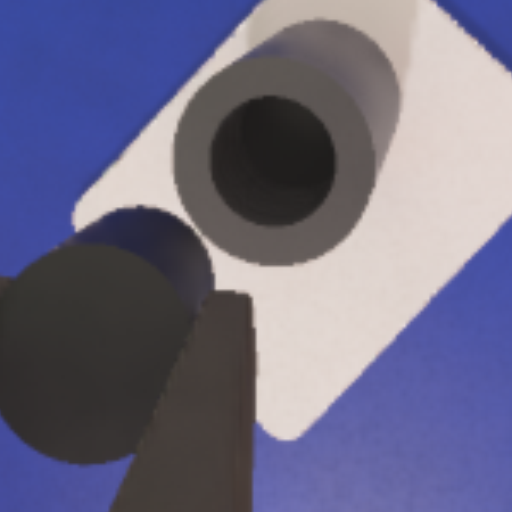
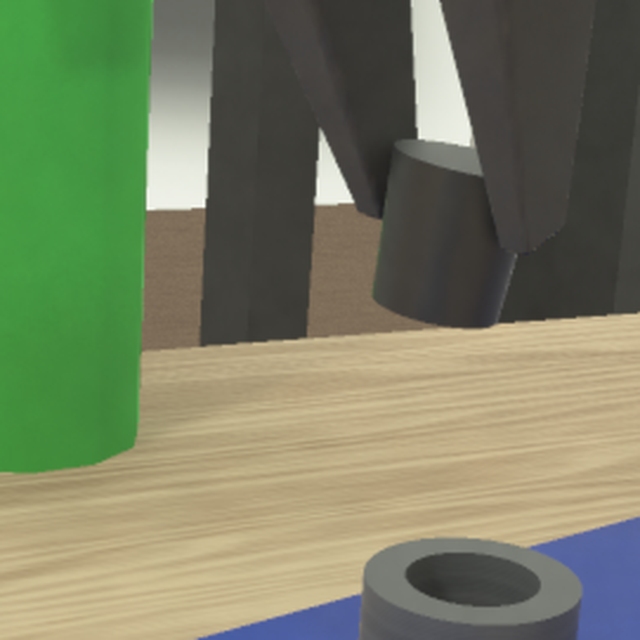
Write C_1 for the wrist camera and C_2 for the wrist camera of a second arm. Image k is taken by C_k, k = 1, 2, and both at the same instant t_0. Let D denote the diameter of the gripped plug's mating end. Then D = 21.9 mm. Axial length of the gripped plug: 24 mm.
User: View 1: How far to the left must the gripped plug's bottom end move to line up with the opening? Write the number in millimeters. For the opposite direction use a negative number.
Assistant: -8.7
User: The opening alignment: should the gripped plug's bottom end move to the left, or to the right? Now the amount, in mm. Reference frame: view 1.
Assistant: right, 8.7 mm
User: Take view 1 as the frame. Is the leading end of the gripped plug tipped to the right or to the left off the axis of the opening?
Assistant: left
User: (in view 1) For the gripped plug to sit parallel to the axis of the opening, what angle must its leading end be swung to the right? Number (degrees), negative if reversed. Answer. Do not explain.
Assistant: 6
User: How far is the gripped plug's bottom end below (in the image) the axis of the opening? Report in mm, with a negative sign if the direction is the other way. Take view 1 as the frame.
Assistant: 5.1
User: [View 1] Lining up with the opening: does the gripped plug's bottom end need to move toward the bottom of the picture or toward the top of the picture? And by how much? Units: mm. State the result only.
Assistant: up, 5.1 mm
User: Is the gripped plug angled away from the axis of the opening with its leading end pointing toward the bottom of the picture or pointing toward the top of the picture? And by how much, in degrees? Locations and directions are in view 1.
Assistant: down, 4°
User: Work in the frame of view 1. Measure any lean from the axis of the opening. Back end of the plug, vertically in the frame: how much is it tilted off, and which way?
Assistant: 4°, up
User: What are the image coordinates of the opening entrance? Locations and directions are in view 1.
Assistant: (272, 161)
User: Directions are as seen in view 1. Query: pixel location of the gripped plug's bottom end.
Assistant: (138, 284)
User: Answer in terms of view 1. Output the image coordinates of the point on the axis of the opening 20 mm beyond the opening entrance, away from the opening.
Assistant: (246, 194)
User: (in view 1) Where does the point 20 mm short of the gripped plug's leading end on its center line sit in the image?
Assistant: (98, 339)
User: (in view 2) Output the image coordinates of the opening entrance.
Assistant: (473, 578)
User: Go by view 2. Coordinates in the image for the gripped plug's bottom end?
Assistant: (435, 307)
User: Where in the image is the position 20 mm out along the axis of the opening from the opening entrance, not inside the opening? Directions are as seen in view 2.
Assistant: (484, 464)
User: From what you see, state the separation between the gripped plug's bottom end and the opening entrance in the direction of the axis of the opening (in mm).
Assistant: 45.2 mm
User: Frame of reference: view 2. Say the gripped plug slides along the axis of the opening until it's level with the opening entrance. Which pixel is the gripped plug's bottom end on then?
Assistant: (412, 570)
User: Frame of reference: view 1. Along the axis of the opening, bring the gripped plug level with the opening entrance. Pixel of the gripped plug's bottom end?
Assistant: (223, 189)
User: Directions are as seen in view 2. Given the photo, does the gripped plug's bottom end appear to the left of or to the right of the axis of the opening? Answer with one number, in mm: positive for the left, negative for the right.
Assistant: 10.1
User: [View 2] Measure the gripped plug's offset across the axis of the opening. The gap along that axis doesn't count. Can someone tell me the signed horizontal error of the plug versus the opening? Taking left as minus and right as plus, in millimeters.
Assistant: -10.1 mm
